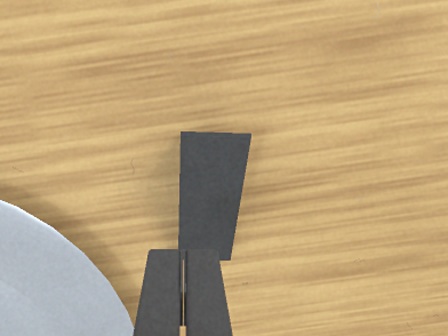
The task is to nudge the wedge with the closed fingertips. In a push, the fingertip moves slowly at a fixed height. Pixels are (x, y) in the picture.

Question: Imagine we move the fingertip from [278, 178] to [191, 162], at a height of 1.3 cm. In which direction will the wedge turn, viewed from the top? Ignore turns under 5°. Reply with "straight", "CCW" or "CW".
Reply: CCW
